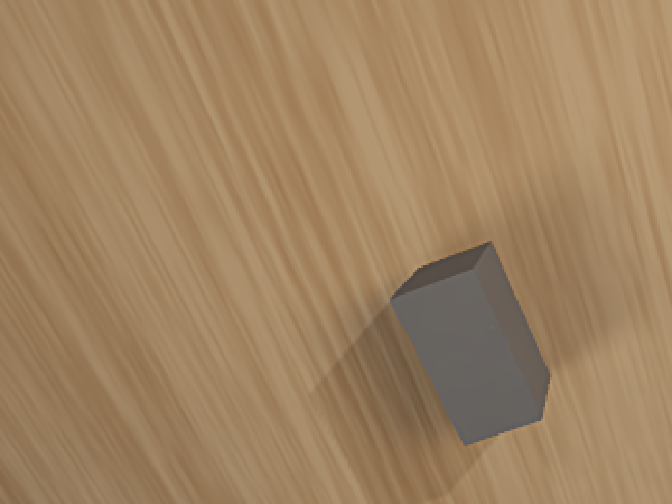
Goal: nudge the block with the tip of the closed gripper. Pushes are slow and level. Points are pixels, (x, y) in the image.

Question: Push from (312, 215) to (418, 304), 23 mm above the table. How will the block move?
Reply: It slides along with almost no turn.
